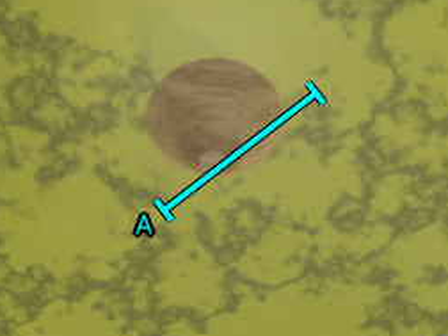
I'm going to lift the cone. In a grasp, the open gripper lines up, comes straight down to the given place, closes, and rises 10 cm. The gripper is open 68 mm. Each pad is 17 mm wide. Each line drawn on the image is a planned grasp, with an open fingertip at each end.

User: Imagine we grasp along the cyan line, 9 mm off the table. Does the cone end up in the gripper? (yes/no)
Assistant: no
